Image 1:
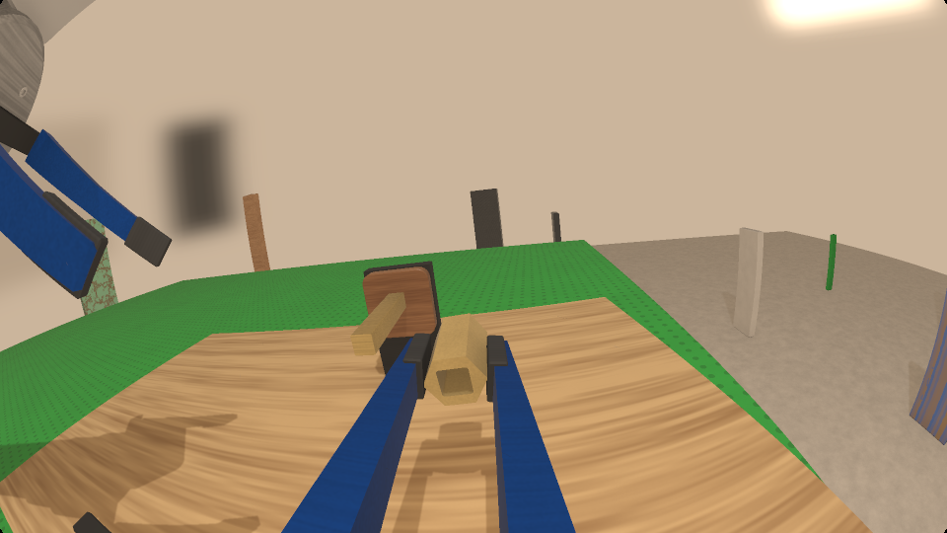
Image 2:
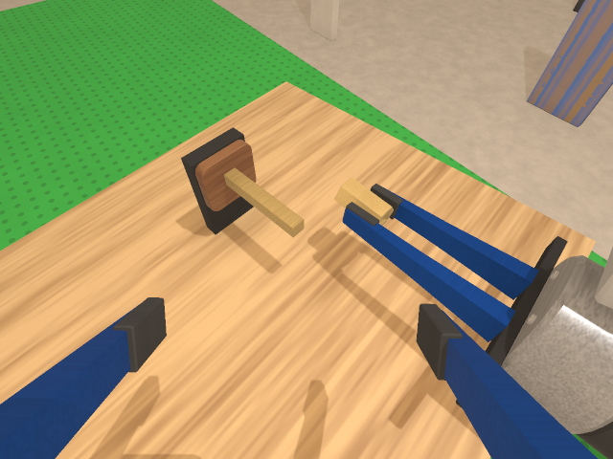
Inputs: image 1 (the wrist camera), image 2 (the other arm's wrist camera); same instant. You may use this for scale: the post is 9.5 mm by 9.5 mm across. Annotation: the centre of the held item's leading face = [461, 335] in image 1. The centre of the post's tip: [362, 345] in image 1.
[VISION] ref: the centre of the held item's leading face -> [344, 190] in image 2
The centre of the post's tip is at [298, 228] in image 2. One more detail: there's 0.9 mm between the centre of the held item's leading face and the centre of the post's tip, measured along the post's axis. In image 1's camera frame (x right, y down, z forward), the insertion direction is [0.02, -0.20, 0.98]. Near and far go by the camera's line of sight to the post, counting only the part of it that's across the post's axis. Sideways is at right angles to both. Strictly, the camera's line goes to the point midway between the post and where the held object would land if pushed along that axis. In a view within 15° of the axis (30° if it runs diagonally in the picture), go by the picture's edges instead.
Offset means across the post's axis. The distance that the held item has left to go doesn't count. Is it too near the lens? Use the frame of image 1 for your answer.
Yes

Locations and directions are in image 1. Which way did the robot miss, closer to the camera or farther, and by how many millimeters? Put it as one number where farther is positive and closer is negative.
-23.6 mm

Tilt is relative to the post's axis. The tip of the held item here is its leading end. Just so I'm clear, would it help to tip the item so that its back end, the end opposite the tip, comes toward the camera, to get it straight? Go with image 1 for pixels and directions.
Yes

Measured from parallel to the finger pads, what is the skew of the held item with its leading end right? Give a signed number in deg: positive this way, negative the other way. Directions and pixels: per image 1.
1

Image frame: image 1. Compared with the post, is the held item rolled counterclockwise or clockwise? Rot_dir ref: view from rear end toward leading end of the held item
Counterclockwise

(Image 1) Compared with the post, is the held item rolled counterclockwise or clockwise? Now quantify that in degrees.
Counterclockwise, 4°
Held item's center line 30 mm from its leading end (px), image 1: [455, 380]
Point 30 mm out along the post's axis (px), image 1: [335, 381]
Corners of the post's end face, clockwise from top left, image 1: [349, 335], [371, 333], [376, 354], [355, 355]
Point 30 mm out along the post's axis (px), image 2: [337, 258]
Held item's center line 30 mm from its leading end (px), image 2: [382, 218]
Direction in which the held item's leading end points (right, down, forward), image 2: [-0.71, -0.61, 0.35]
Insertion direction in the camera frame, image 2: [-0.73, -0.56, 0.40]
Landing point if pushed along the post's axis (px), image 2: [343, 189]
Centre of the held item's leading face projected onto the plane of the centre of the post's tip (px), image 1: [461, 334]
